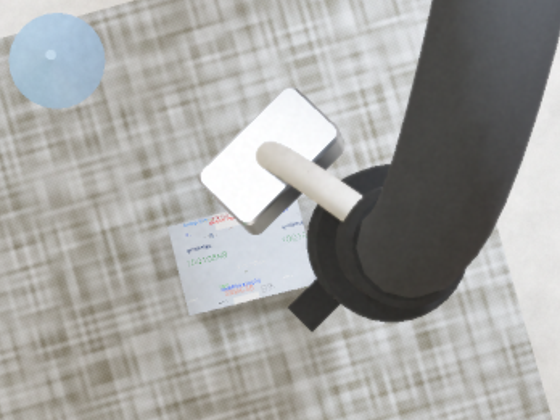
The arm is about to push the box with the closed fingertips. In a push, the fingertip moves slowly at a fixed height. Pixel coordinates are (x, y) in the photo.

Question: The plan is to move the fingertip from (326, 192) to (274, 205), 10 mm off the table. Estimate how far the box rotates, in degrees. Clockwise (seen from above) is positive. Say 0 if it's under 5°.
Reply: -19
